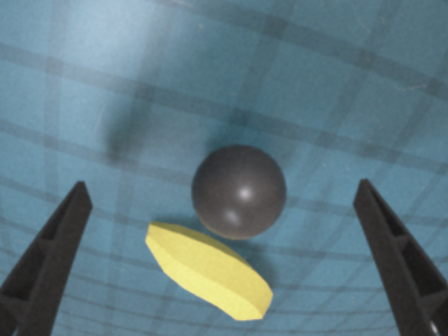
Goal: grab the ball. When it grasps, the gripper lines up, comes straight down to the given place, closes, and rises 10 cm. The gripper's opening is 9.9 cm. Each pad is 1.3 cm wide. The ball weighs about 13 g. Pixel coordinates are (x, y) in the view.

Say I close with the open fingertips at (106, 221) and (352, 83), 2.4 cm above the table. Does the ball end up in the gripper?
No.
